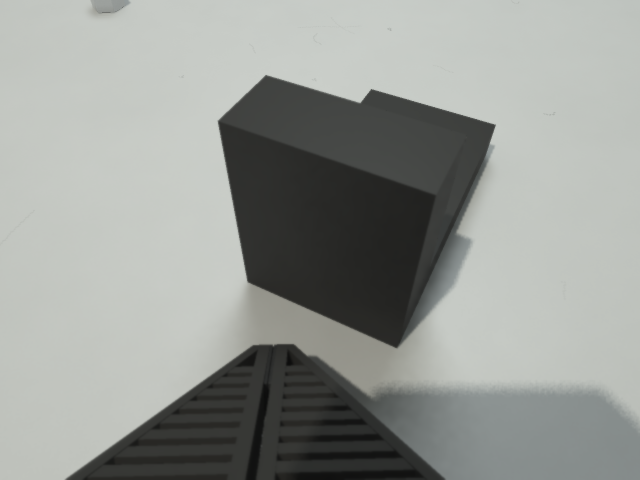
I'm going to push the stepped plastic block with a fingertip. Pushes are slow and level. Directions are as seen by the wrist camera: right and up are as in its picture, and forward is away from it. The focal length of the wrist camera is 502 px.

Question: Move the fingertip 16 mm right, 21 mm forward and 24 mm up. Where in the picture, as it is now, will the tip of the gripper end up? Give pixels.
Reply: [334, 260]

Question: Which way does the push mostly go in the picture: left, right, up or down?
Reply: up

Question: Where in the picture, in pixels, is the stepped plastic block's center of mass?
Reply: [366, 199]

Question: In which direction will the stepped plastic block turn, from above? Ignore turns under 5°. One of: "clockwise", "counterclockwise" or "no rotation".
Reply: no rotation

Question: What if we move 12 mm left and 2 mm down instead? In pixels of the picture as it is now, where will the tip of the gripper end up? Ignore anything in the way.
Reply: [227, 365]

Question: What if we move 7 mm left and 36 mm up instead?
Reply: [247, 221]

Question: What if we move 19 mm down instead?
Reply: [274, 433]

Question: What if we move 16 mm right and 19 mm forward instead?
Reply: [333, 343]
